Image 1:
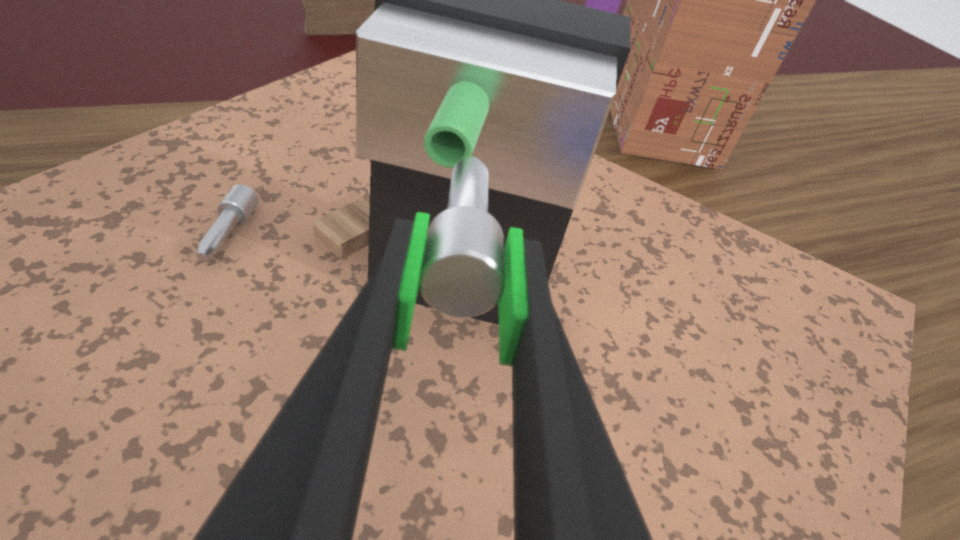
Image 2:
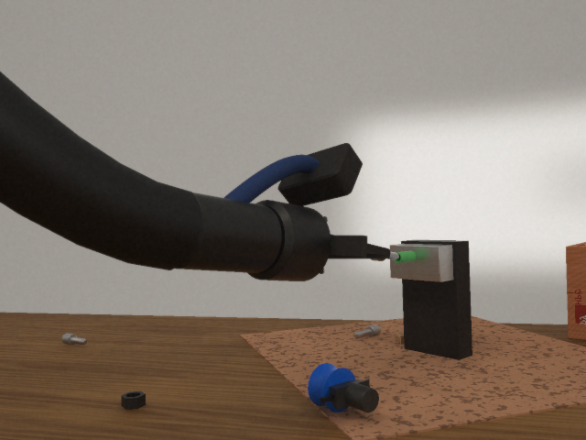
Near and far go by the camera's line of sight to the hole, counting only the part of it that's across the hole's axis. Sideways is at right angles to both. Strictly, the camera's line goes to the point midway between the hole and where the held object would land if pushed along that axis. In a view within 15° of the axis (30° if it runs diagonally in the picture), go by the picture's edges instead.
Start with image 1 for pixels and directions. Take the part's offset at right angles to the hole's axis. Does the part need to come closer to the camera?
No.

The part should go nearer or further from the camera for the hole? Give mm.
Further, 3 mm.

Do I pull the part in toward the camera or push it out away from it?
Push it out away from the camera, 3 mm.

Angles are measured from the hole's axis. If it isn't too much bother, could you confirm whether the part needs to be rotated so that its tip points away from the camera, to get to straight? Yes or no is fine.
No

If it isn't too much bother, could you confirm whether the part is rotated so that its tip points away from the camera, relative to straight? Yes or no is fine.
Yes

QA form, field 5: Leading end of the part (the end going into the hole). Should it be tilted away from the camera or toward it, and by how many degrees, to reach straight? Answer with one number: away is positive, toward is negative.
-10°

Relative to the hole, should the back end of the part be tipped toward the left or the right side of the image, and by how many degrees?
Toward the left side, 6 degrees

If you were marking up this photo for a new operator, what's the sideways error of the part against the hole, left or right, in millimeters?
Right, 6 mm
